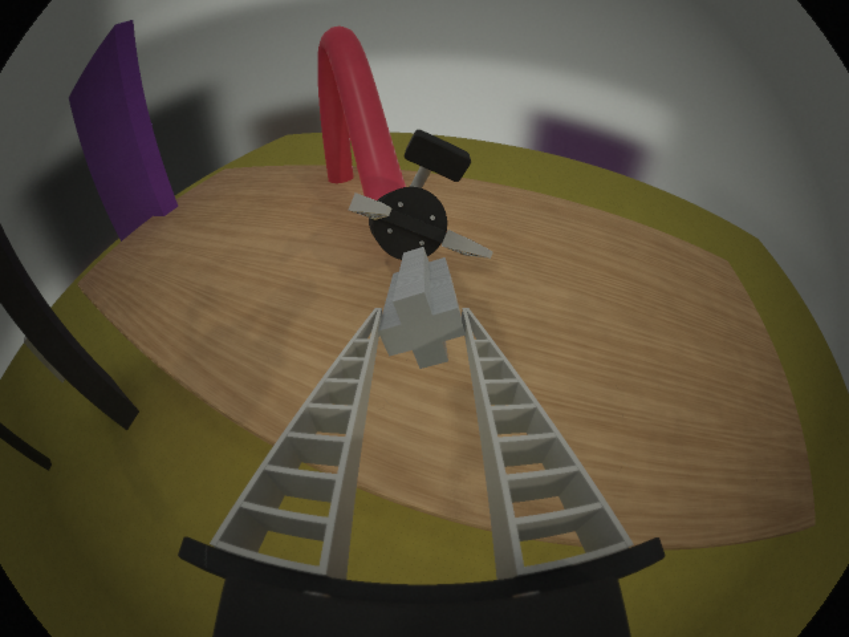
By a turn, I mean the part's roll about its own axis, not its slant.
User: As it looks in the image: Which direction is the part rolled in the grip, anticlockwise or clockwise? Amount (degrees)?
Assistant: 18 degrees anticlockwise
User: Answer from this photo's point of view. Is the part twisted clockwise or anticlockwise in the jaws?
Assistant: Anticlockwise
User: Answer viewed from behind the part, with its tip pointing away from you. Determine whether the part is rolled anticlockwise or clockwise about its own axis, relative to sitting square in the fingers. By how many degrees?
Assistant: 18 degrees anticlockwise
